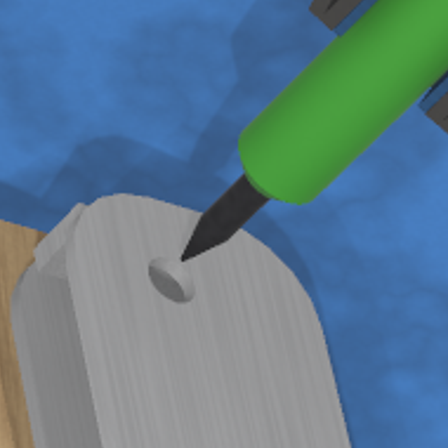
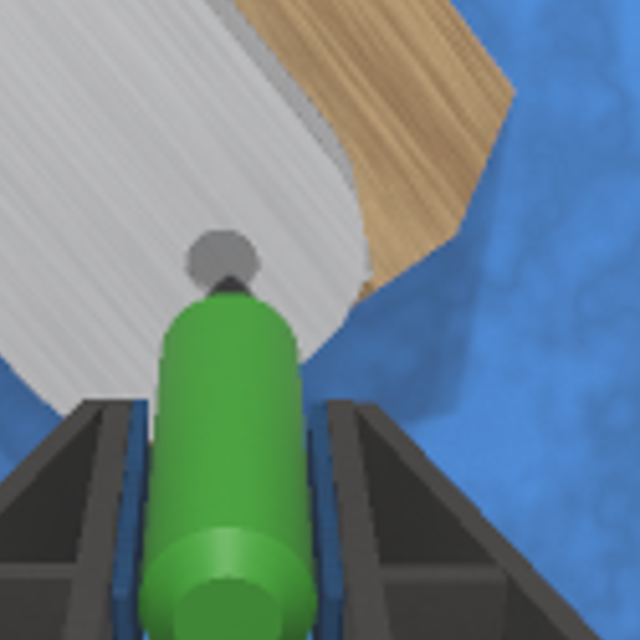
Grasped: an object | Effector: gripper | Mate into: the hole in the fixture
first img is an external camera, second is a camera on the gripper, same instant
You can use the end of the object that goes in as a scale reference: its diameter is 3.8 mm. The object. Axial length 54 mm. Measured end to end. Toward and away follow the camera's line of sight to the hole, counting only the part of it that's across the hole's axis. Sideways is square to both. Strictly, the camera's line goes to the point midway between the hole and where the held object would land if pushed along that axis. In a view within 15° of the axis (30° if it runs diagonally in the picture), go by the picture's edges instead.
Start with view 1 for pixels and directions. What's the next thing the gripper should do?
It's lined up and straight, so push it straight in.
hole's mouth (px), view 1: (171, 280)
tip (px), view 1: (182, 259)
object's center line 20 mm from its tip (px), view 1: (298, 144)
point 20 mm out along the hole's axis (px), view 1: (286, 166)
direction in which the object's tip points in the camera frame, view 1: [-0.44, 0.52, 0.73]
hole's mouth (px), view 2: (221, 263)
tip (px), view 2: (230, 277)
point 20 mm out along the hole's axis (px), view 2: (219, 358)
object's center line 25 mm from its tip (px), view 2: (229, 405)
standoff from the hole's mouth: 2.8 mm
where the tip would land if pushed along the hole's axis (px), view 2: (230, 264)
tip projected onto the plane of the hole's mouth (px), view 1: (166, 275)
